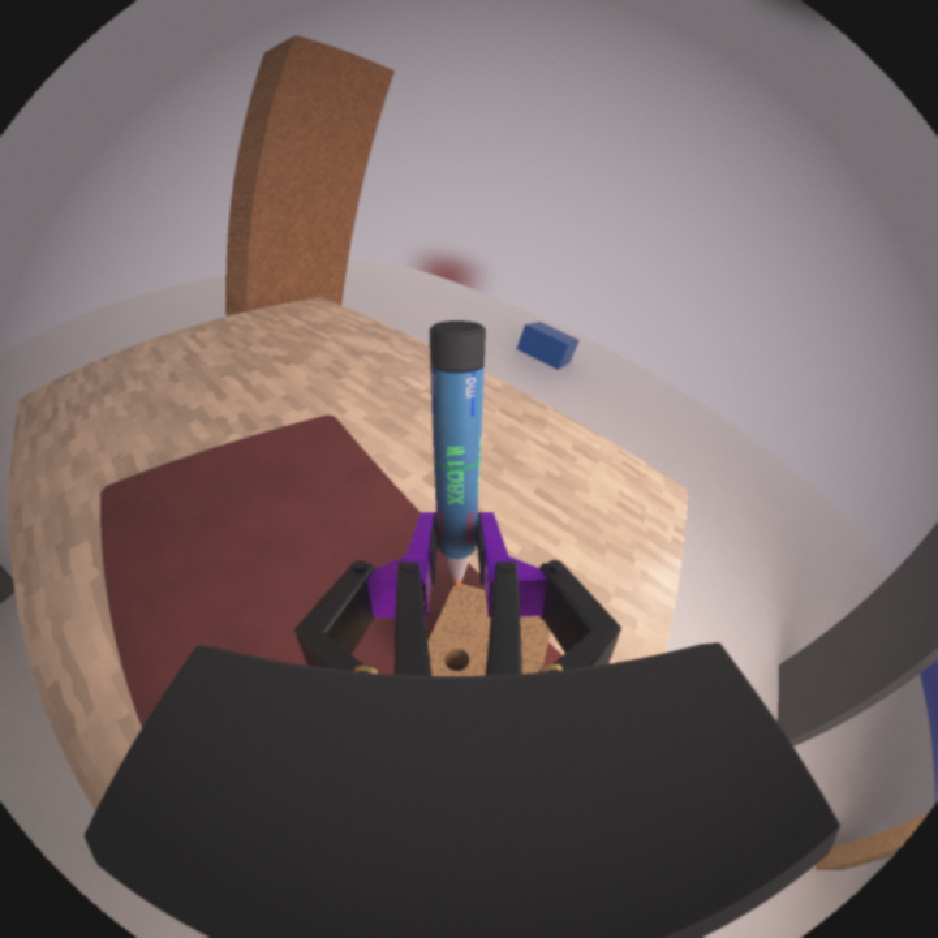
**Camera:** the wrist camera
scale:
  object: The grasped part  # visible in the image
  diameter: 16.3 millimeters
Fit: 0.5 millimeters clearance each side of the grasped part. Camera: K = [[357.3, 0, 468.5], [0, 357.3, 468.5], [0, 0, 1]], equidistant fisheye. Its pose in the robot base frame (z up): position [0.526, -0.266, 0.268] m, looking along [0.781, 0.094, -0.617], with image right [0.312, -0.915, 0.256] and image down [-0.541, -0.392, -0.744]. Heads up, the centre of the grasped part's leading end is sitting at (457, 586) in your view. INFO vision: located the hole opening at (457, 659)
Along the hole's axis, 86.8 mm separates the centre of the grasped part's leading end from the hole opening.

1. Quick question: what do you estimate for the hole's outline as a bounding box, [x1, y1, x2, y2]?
[444, 648, 469, 671]

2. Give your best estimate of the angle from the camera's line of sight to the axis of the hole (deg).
24

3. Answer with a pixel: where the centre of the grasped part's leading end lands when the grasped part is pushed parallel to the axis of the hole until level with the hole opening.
(456, 658)

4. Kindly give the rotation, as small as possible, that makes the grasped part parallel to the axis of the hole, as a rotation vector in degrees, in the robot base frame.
[1, 0, 0]

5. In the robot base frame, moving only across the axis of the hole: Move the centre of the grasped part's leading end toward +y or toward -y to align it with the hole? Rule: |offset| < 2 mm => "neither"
neither

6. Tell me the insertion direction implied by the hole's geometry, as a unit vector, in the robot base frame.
[0.00, -0.23, -0.97]
